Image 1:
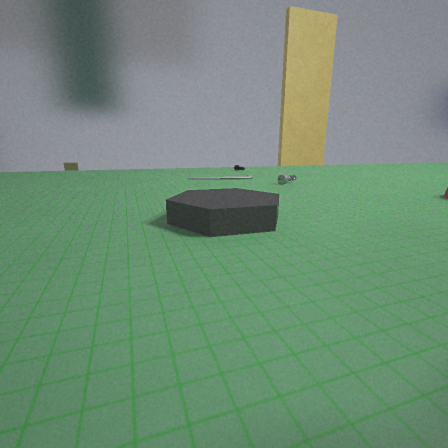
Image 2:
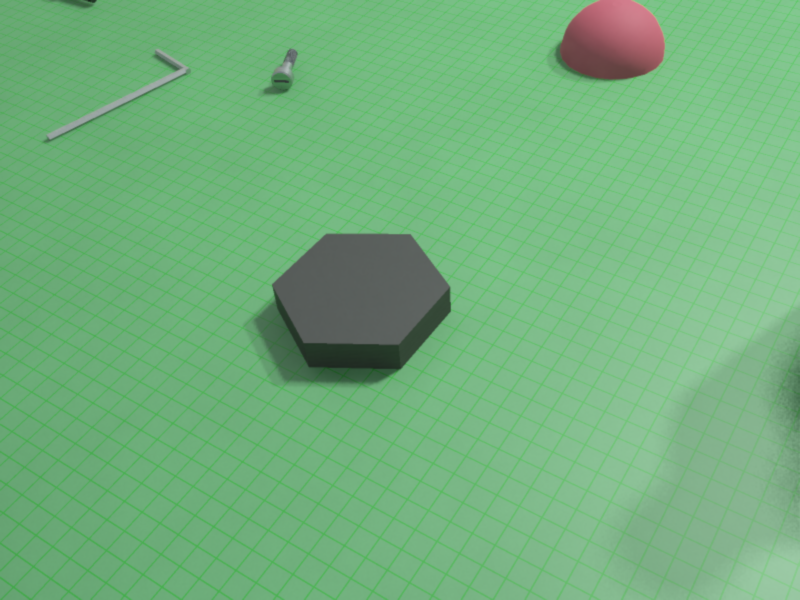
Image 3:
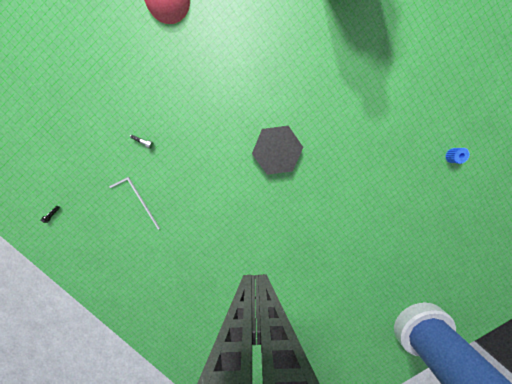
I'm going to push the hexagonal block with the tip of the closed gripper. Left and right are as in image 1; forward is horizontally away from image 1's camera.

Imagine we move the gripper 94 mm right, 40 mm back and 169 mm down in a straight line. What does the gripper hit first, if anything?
Nothing
